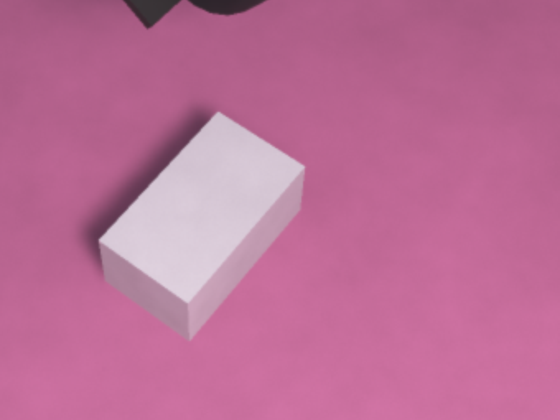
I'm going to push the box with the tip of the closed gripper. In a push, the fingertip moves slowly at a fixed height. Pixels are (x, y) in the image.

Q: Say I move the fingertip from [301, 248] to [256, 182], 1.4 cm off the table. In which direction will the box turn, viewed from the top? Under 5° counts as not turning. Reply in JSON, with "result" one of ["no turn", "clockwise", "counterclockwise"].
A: {"result": "counterclockwise"}
